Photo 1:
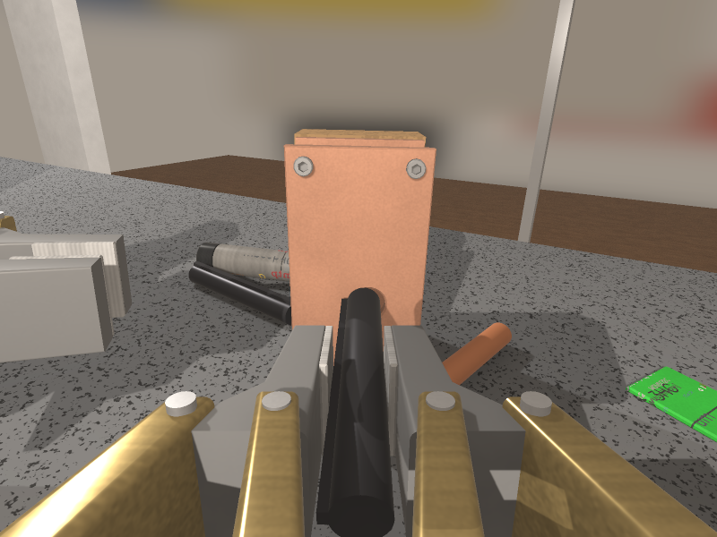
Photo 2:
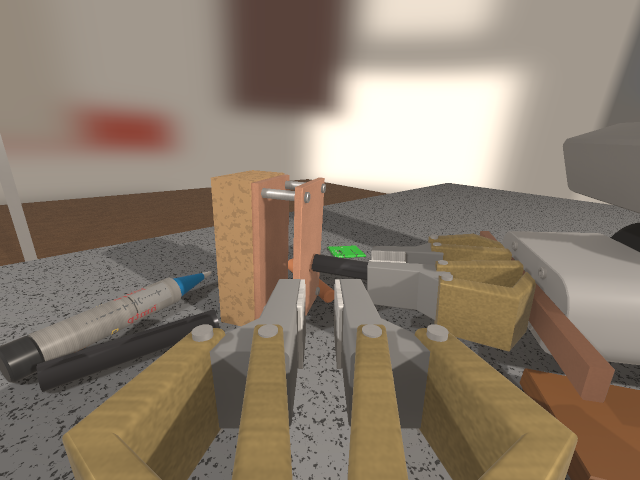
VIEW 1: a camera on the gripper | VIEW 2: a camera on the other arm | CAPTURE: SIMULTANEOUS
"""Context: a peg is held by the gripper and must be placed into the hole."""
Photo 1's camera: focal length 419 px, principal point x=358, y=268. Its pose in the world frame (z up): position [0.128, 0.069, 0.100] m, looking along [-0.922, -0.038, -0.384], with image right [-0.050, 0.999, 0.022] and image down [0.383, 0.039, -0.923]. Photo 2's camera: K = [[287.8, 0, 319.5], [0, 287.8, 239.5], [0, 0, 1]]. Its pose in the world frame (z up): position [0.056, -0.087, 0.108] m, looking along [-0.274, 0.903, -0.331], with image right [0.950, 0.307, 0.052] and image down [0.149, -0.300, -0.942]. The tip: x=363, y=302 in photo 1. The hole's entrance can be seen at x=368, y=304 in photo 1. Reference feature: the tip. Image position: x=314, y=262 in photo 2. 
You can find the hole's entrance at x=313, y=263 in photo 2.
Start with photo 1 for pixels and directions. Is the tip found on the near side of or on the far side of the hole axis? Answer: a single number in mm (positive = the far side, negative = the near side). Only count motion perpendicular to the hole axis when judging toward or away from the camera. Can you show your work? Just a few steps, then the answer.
Photo 1: tip at x=363, y=302, hole at x=368, y=304
Photo 2: tip at x=314, y=262, hole at x=313, y=263
Let g be the gap along the axis, d the offset away from photo 1's camera, and s the offset to the right in photo 1
s ≈ -1.4 mm
In photo 1 it looks -0.7 mm out along the axis: 0.46 g + 0.89 d + 0.01 s = -0.7
In photo 2 it looks 0.9 mm out along the axis: 0.97 g + 0.11 d + 0.21 s = 0.9
Solving: g = 1.4 mm, d = -1.5 mm
Answer: -1.5
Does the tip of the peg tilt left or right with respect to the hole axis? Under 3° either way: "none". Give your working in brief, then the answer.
Tip at x=363, y=302
50 mm back along its center line: x=362, y=410
If it were straight, that would be at x=365, y=410
The difference has a component of 3.2 px left
At about 4.7 px/mm, that's 3.2 / 4.7 = 0.7 mm
Its tail end leans asin(0.7 / 50) = 1° that way, so its tip points right
Answer: none
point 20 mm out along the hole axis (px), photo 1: x=369, y=337
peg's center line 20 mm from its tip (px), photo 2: x=347, y=267
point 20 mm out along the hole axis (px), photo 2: x=345, y=268
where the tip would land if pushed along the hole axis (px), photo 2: x=312, y=262
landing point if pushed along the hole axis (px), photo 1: x=363, y=300
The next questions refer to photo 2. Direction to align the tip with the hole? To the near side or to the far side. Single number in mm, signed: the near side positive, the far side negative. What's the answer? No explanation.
-2.0
